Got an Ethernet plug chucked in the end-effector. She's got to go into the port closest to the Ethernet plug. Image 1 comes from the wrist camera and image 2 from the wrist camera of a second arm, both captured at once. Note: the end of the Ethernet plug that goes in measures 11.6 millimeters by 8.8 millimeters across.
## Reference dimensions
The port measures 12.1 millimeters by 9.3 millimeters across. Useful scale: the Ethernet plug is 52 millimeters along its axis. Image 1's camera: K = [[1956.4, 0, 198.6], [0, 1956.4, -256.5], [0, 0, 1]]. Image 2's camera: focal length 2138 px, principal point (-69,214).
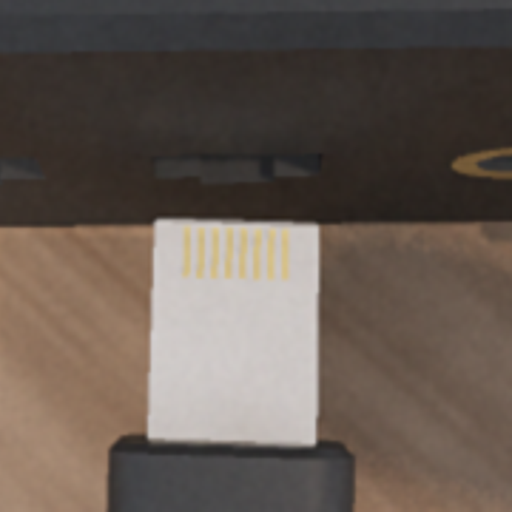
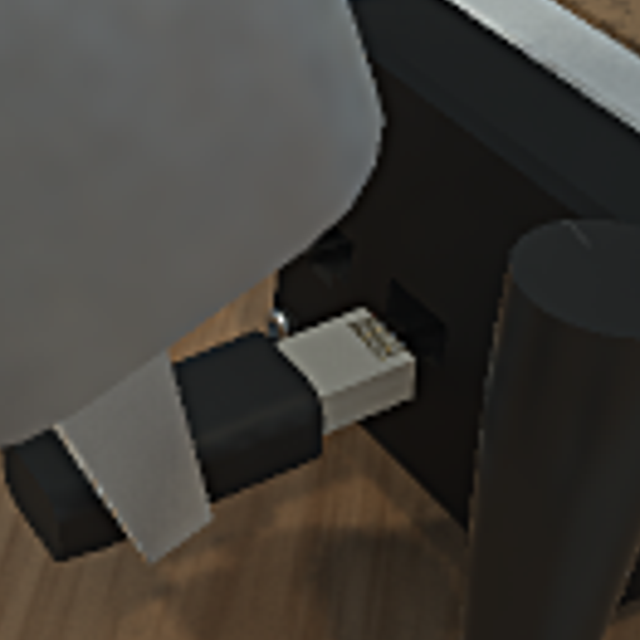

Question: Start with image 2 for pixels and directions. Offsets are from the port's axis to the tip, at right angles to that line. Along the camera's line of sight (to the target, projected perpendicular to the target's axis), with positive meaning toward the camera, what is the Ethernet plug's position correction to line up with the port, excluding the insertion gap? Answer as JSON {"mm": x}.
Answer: {"mm": 3}
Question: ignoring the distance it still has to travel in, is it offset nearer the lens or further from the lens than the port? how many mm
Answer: further from the lens, 3 mm
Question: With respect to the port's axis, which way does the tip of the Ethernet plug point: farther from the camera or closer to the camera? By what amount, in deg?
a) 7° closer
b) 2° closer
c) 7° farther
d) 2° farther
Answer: a
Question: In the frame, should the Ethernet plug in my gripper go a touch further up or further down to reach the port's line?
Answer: up
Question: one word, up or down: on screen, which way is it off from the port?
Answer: down
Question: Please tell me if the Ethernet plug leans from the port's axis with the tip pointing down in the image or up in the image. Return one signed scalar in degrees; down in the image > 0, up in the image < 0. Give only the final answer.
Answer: -4
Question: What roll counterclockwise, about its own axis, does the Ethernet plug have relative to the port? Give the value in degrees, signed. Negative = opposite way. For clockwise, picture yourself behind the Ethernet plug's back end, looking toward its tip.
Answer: -1
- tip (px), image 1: (236,222)
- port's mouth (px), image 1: (236,166)
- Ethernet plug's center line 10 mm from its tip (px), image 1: (233,367)
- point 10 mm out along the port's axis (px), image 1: (238,309)
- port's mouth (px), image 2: (415,323)
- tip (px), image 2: (389,351)
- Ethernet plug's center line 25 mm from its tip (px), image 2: (221,420)
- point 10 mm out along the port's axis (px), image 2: (351,343)
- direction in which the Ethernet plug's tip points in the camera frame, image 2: [0.91, -0.33, 0.26]
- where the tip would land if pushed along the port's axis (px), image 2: (410,344)
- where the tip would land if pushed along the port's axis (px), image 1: (235,176)
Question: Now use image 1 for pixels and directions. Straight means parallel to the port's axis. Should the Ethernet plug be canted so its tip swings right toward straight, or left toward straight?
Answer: Left
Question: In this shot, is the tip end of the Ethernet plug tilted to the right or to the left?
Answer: It's tilted to the right.
